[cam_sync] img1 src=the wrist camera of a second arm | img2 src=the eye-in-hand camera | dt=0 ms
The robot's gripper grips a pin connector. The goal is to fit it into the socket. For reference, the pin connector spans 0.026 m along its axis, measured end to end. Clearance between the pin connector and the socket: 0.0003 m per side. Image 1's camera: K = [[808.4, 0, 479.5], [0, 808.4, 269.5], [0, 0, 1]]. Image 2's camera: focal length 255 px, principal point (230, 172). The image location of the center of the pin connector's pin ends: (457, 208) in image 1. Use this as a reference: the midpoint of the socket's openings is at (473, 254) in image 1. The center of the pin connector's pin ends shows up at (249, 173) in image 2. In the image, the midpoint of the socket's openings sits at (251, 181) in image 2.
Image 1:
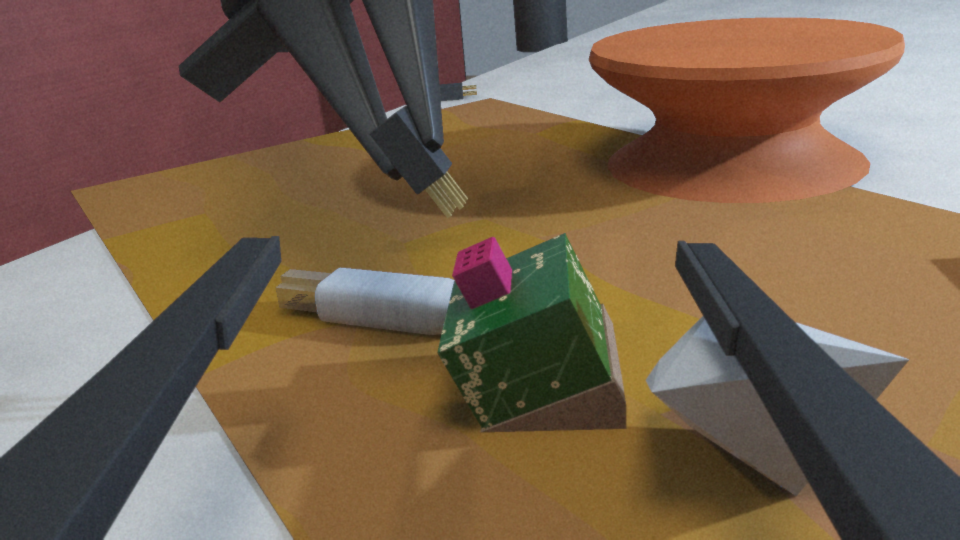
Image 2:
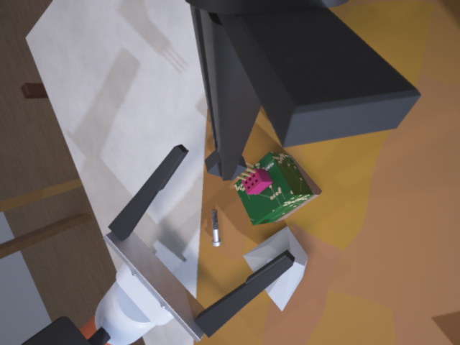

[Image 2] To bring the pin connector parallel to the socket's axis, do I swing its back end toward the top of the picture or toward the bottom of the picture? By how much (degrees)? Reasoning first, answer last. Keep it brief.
Tip at (249, 173)
20 mm back along its center line: (221, 162)
If it were straight, that would be at (221, 171)
The difference has a component of 8.9 px toward the top of the picture
At about 2.06 px/mm, that's 8.9 / 2.06 = 4.3 mm
Its back end leans asin(4.3 / 20) = 12° that way, so its tip points toward the bottom of the picture
Answer: down, 12 degrees
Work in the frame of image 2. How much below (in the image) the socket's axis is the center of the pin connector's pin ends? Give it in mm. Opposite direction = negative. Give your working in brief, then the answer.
Tip at (249, 173), socket at (251, 181)
Gap along the axis ≈ 9.2 mm
Pushed straight in, it lands at (259, 173)
Its miss has a component of 8.1 px toward the top of the picture
Scale that way ≈ 1.74 px/mm
Offset = 8.1 / 1.74 = 4.7 mm
Answer: -4.7
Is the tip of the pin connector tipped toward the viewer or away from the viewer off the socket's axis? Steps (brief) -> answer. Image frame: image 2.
Tip at (249, 173)
20 mm back along its center line: (221, 162)
If it were straight, that would be at (221, 171)
The difference has a component of 1.0 px away from the viewer
At about 1.39 px/mm, that's 1.0 / 1.39 = 0.7 mm
Its back end leans asin(0.7 / 20) = 2° that way, so its tip points toward the viewer
Answer: toward
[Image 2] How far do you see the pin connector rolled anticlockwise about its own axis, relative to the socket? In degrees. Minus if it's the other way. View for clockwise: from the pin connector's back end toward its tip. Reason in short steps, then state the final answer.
Across its tip, its midline runs from (243, 177) to (254, 168)
Matched to the socket, that would run from (243, 177) to (254, 168)
So it's rolled about 0°
Answer: 0
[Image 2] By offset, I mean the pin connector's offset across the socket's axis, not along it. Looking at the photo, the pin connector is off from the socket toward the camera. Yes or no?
Yes
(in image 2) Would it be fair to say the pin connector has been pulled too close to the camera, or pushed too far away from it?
pulled
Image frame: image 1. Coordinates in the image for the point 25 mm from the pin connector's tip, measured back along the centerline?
(390, 121)
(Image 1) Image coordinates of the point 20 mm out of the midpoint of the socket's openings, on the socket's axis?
(431, 178)
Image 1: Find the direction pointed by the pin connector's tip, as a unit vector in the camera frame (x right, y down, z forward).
[0.61, 0.77, 0.19]
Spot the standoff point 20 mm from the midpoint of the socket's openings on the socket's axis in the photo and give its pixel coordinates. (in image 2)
(226, 180)
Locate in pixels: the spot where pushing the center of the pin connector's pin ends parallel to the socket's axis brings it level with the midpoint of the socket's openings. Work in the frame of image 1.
(475, 241)
